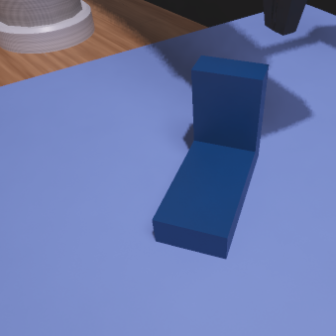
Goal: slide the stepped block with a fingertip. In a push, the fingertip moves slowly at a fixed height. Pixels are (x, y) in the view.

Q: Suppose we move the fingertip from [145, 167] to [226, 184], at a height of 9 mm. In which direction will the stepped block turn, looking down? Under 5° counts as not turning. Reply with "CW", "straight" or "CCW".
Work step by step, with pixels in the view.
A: In the view, it goes mostly right.
The center of mass is at [218, 154]. Projected to the push's height, it's at [218, 168].
The push's line passes below the center of mass.
Pushing right, below the center of mass, turns it counterclockwise.
Answer: CCW
